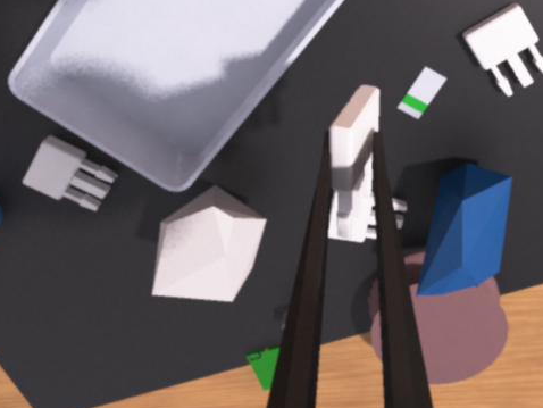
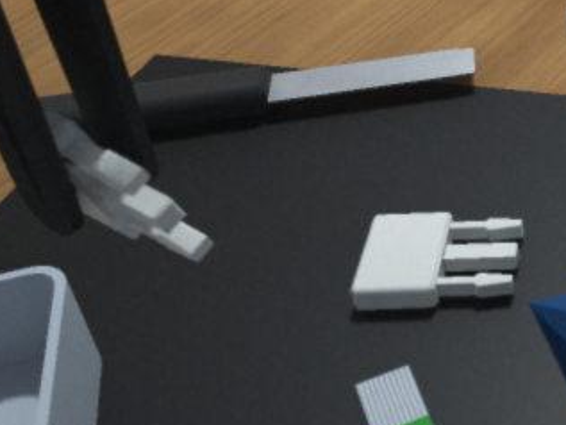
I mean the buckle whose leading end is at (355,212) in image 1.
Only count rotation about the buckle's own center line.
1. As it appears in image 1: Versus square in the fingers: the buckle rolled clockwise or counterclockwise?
clockwise
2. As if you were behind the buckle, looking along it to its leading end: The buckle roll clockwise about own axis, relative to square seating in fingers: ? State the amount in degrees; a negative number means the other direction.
18
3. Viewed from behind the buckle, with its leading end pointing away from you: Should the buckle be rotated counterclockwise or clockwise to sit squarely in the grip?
counterclockwise
